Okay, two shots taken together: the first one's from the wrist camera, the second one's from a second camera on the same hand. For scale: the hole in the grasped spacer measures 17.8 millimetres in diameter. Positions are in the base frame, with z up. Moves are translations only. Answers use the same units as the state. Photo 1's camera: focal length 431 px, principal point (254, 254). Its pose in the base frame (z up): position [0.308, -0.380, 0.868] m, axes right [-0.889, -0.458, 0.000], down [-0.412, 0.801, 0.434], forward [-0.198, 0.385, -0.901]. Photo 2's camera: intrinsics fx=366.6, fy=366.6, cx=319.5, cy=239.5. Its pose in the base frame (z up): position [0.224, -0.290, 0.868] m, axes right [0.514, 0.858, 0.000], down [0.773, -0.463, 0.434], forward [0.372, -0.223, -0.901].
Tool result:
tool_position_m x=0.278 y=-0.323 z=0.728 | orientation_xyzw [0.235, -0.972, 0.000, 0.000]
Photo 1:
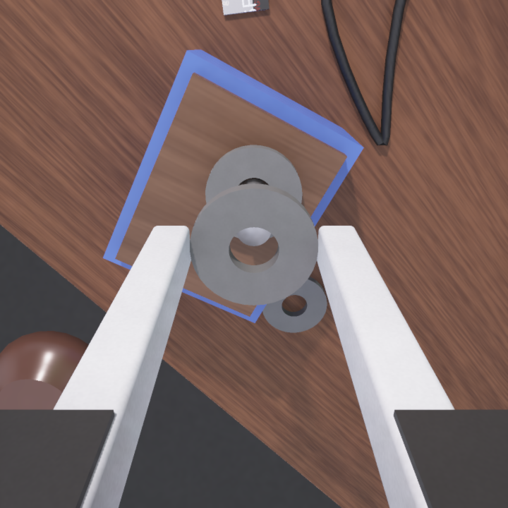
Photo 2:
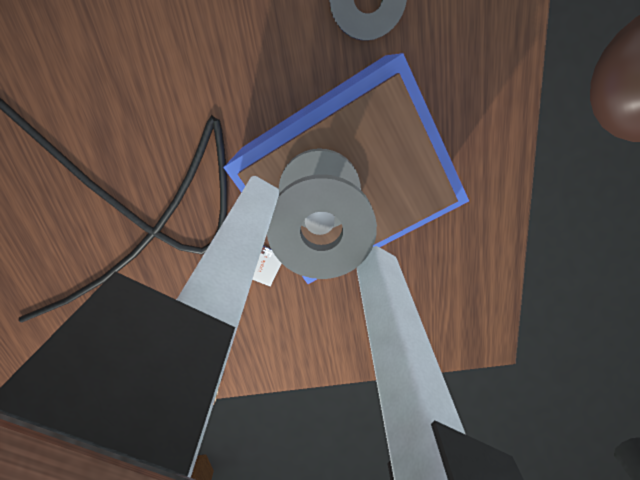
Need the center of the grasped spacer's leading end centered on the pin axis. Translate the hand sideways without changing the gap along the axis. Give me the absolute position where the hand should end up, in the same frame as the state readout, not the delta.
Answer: x=0.279 y=-0.324 z=0.728
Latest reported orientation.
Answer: [0.235, -0.972, 0.000, 0.000]
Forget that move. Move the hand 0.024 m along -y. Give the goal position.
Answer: x=0.278 y=-0.347 z=0.728
